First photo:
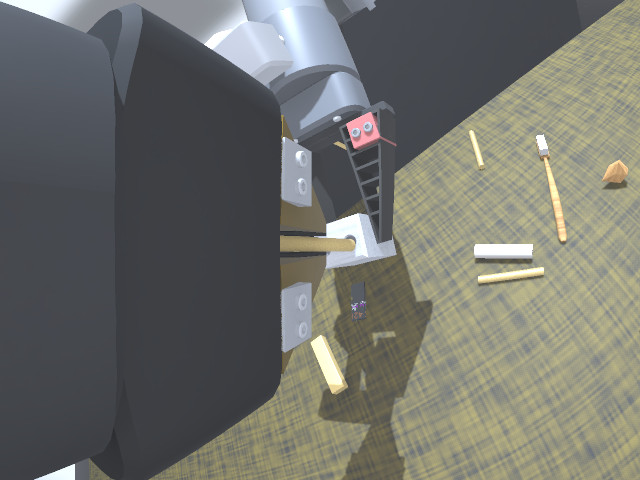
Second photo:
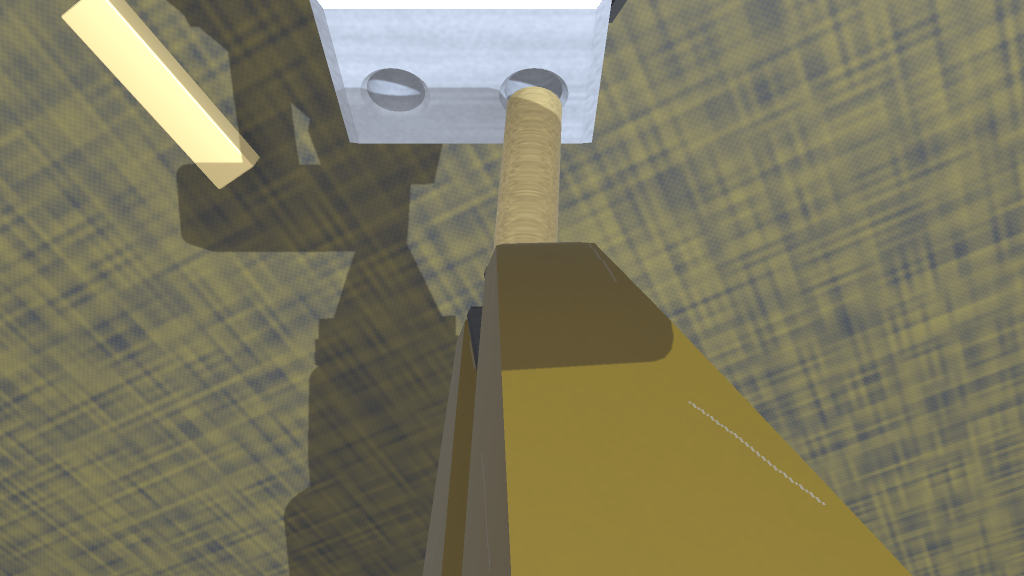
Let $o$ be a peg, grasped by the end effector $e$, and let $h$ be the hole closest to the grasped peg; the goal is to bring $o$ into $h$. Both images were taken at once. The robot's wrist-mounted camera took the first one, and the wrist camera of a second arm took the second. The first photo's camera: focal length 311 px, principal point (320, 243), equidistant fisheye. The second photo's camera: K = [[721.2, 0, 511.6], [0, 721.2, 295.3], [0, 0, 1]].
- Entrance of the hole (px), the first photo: (349, 242)
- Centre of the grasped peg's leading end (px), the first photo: (350, 245)
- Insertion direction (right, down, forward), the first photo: [0.58, 0.00, 0.82]
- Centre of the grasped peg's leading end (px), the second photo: (534, 108)
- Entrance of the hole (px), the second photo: (533, 95)
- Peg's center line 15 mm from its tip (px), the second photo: (528, 203)
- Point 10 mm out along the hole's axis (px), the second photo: (534, 159)
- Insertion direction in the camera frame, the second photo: [0.00, -0.87, 0.50]
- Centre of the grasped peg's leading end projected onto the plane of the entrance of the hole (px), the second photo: (534, 105)
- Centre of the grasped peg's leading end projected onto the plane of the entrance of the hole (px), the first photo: (350, 245)

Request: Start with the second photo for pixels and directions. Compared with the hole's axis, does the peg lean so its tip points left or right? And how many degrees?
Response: 3° right

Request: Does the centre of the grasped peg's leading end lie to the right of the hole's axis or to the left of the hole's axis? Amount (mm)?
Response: 0.1 mm right

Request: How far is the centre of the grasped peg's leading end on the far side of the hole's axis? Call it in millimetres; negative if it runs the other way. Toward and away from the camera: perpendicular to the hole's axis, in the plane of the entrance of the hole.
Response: 1.8

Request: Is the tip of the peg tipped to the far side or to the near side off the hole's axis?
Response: Far side
